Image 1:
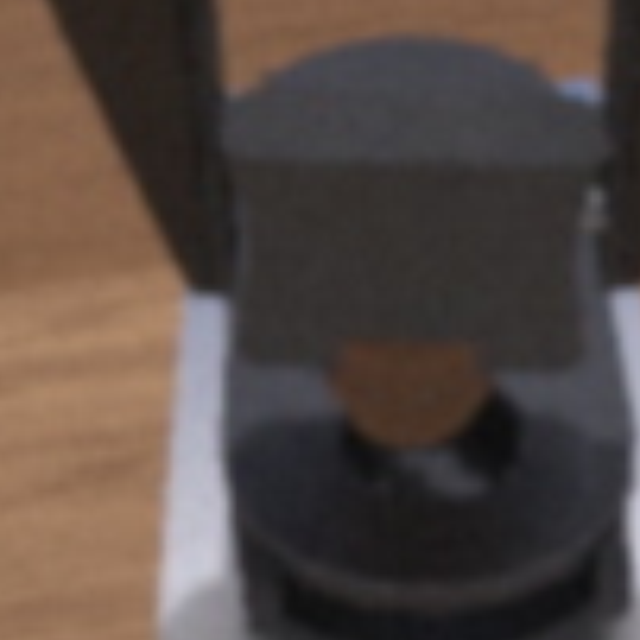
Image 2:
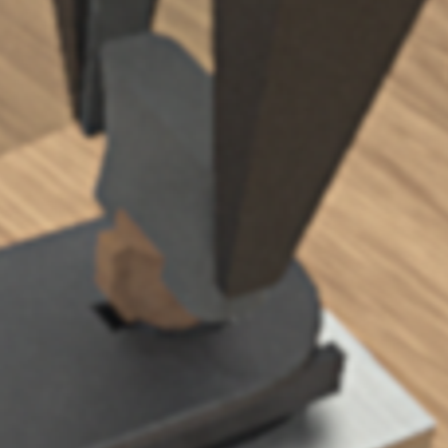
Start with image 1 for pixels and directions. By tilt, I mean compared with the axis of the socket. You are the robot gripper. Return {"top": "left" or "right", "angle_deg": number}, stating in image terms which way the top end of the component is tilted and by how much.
{"top": "right", "angle_deg": 2.0}

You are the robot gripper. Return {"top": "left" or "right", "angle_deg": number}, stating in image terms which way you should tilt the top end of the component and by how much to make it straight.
{"top": "left", "angle_deg": 2.0}

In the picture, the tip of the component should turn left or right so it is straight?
right

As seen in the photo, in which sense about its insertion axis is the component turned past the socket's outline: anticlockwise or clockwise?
clockwise

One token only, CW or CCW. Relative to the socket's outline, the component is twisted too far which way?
CW

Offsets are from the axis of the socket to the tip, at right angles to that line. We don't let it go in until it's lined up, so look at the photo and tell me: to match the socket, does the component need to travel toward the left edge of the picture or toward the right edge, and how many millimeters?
Toward the right edge, 2.1 mm

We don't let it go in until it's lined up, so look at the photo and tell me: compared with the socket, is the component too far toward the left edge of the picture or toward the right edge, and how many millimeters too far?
Toward the left edge, 2.1 mm

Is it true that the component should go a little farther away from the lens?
No
